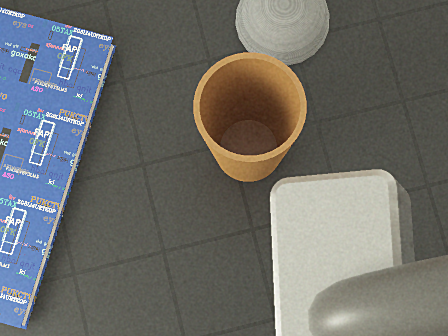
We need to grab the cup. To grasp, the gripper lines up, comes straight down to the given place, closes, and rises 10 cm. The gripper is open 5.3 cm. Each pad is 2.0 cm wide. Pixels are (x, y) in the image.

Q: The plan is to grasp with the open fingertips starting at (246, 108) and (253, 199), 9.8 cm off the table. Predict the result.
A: It's held firmly, and lifts cleanly.
